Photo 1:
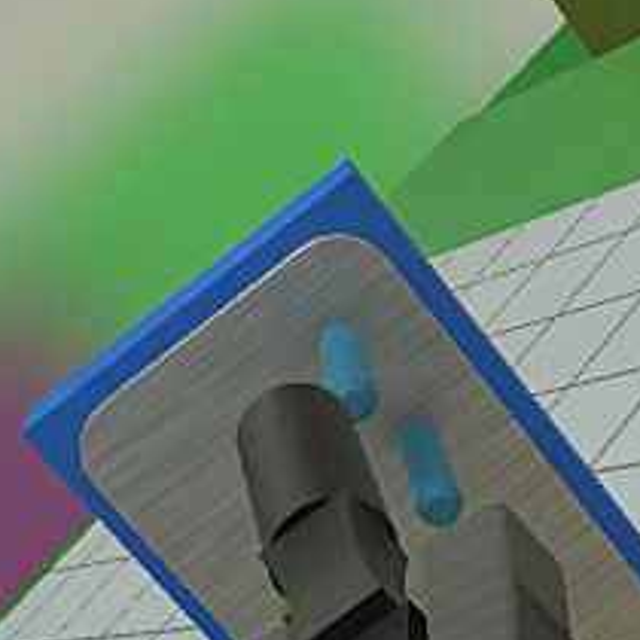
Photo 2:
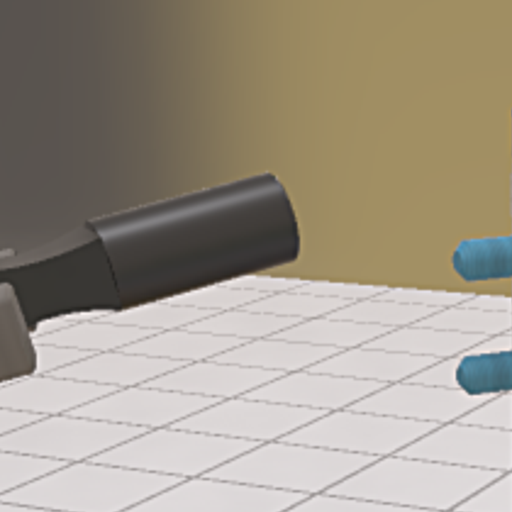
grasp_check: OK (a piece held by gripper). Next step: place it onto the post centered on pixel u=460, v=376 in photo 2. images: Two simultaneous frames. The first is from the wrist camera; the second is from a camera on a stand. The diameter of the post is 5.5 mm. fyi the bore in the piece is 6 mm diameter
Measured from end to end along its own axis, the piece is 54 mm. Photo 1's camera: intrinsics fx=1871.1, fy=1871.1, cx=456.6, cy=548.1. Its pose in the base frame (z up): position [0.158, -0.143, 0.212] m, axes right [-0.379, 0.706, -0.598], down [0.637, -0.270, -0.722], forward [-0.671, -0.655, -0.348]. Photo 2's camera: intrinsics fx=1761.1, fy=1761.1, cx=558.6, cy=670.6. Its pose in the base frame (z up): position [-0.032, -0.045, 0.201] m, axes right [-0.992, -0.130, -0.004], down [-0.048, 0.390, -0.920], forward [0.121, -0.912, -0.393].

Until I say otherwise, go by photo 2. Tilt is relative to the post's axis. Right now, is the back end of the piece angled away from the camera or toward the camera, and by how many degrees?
Away from the camera, 2 degrees

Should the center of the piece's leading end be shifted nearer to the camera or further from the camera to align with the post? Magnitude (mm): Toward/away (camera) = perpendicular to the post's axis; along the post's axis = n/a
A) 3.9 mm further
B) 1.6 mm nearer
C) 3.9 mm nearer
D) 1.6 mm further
D

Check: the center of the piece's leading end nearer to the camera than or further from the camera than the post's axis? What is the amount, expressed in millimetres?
1.6 mm nearer

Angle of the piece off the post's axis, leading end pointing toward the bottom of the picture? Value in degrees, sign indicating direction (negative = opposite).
-10
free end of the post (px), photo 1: (440, 507)
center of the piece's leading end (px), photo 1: (295, 435)
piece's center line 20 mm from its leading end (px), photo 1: (326, 532)
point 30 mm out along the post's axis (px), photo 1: (470, 610)
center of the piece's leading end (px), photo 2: (281, 217)
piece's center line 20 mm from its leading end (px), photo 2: (134, 258)
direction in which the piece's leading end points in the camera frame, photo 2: [0.87, -0.35, 0.36]
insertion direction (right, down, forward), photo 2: [0.88, -0.19, 0.44]
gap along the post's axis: 23.3 mm
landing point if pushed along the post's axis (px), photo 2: (445, 203)
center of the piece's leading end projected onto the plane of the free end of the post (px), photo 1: (289, 371)

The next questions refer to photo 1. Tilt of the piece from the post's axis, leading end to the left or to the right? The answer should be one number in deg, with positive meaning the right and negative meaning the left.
-4

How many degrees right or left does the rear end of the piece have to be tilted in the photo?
4° left.
